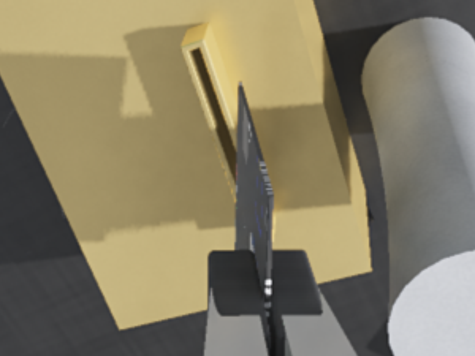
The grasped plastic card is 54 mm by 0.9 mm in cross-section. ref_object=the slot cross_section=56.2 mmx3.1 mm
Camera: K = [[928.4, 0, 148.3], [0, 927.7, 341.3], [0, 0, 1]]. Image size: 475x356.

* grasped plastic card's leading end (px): [237, 190]
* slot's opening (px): [229, 150]
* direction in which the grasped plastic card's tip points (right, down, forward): [0.03, -0.46, 0.89]
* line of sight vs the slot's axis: 24°
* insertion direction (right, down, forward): [0.15, -0.58, 0.80]
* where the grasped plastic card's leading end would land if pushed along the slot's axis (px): [241, 164]

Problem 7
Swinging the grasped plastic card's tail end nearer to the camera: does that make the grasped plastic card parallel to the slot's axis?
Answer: no

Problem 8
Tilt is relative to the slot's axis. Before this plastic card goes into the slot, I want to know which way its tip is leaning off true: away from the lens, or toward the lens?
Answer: Away from the lens

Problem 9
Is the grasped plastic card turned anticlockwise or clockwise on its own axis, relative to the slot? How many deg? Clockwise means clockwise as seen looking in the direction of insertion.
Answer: clockwise, 19°

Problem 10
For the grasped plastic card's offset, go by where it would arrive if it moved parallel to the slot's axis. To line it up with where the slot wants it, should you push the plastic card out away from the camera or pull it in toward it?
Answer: Pull in

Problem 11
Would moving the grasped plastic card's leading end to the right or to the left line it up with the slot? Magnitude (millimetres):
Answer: left, 3.9 mm

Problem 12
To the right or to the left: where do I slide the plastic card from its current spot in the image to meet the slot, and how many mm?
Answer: To the left, 3.9 mm
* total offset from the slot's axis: 5.0 mm
